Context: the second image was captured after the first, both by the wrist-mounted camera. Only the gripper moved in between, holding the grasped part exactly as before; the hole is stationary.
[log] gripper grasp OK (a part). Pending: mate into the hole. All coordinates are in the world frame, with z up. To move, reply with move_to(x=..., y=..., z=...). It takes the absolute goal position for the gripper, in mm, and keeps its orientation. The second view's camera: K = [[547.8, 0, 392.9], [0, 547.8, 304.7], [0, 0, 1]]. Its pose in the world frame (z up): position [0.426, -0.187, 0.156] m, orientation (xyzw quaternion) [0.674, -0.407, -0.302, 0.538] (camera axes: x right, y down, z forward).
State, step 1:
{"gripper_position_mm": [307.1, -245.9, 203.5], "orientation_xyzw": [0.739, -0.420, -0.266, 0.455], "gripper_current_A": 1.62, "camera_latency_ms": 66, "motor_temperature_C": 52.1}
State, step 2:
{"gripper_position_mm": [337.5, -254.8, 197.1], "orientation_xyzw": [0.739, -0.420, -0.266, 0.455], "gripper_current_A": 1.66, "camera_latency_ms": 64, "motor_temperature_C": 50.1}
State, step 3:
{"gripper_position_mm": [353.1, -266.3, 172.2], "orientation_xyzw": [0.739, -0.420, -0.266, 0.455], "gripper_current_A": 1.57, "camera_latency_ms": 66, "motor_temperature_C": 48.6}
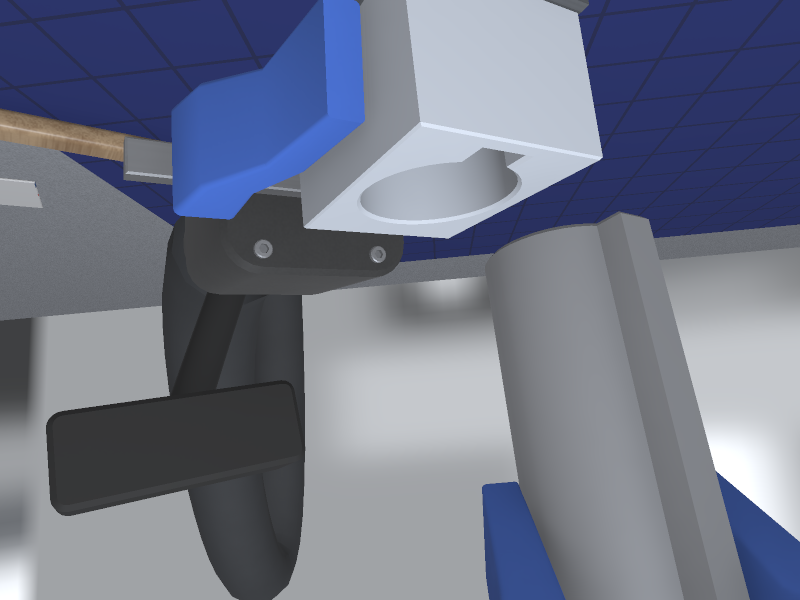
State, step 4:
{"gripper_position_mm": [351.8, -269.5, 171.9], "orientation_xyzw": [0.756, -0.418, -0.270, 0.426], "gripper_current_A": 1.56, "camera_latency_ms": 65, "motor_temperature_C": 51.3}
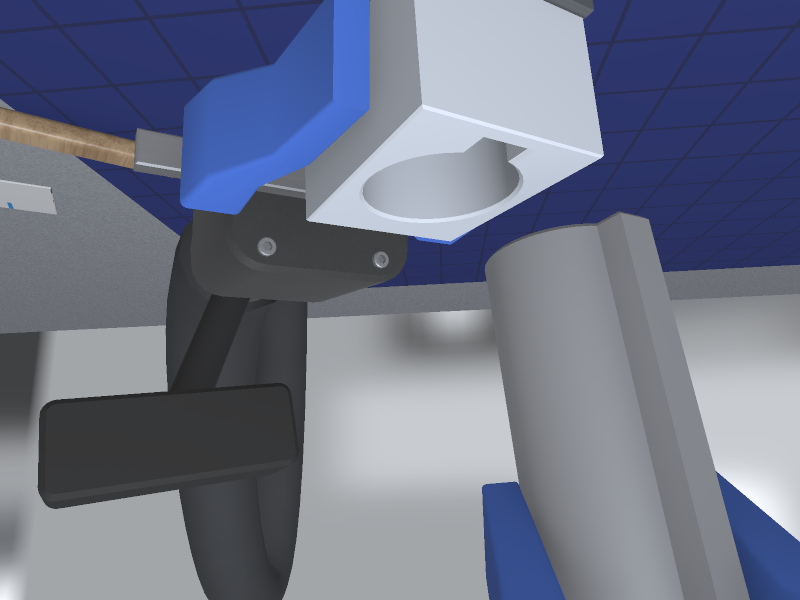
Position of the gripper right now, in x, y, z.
[351.8, -269.5, 171.9]
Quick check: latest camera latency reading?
65 ms
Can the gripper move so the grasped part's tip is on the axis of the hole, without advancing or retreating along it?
move_to(x=345.1, y=-248.4, z=172.5)
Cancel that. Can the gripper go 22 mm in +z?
move_to(x=351.8, y=-269.5, z=193.9)
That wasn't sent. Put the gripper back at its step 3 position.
move_to(x=353.1, y=-266.3, z=172.2)
